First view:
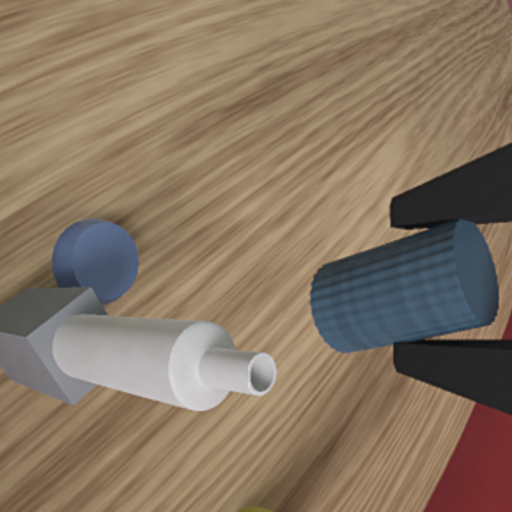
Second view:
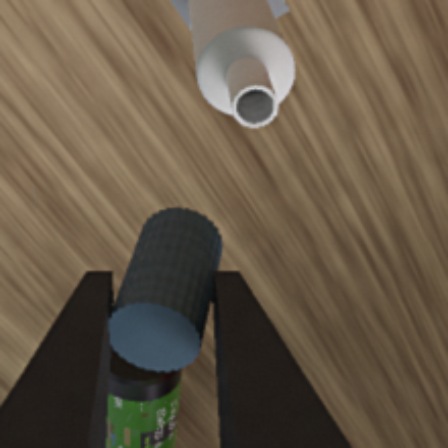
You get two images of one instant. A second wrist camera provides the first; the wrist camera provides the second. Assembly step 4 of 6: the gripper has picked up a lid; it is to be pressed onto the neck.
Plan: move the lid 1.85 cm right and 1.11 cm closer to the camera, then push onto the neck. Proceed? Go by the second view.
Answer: Not yet. Tilt the lid's tail end 12° right, pivoting on its leading end. Then make that move, and slide it straight on.
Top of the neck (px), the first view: (262, 374)
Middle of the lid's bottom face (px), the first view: (340, 307)
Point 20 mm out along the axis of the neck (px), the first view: (332, 382)
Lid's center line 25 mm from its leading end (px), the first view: (470, 272)
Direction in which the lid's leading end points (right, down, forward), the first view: [-0.57, 0.24, 0.79]
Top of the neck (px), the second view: (255, 106)
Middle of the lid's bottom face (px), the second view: (181, 241)
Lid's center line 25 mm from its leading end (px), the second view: (154, 333)
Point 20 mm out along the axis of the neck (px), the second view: (266, 149)
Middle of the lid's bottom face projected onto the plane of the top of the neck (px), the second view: (178, 161)
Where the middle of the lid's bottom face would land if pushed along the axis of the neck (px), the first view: (217, 306)
